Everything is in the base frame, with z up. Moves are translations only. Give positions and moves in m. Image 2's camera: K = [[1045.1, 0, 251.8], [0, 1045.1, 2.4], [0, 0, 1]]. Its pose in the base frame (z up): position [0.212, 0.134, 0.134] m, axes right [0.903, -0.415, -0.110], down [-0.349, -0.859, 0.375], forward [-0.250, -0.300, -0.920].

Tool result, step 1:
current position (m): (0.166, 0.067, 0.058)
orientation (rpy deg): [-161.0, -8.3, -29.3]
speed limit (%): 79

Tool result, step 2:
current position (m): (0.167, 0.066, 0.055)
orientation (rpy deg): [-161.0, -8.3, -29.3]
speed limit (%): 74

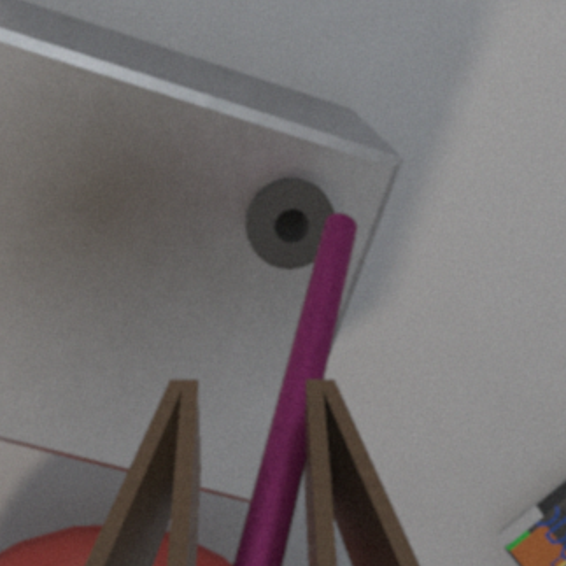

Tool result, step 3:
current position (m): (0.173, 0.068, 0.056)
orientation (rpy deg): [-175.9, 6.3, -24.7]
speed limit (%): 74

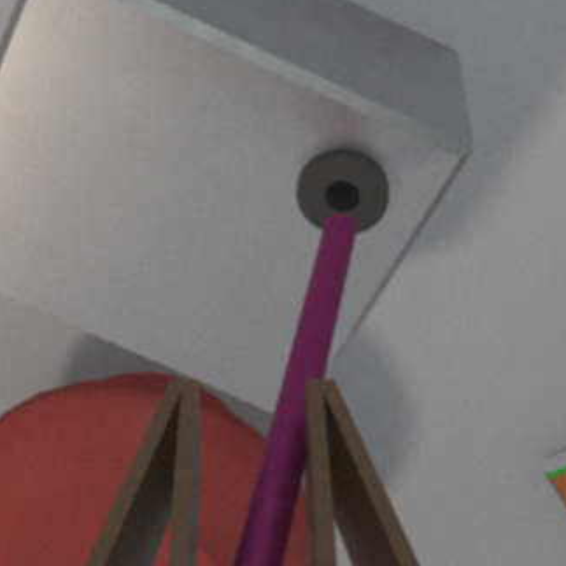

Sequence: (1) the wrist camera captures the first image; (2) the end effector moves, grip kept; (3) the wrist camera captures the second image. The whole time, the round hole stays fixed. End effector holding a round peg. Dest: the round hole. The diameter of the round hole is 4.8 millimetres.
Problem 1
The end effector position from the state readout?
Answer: (0.173, 0.068, 0.056)
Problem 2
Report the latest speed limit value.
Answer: 74%
